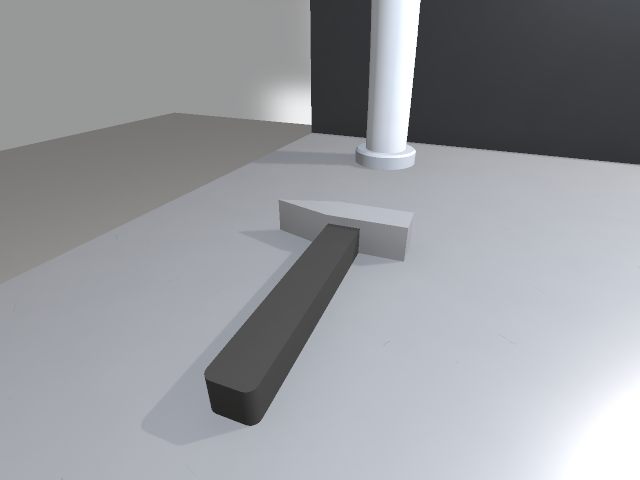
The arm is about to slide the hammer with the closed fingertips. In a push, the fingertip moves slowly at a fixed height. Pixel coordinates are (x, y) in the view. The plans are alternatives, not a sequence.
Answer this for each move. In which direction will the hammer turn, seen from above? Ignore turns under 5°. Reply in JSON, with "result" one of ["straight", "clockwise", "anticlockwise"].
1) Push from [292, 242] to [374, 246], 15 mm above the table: {"result": "anticlockwise"}
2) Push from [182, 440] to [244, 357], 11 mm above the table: {"result": "straight"}
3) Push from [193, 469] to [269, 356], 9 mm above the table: {"result": "straight"}
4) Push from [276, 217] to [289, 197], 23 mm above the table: {"result": "clockwise"}
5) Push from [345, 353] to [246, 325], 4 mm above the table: {"result": "clockwise"}
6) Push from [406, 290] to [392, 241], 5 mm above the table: {"result": "anticlockwise"}
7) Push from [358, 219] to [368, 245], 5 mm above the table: {"result": "clockwise"}
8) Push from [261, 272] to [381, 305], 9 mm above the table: {"result": "anticlockwise"}
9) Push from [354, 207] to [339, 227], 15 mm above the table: {"result": "anticlockwise"}
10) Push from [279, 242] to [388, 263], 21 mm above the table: {"result": "anticlockwise"}
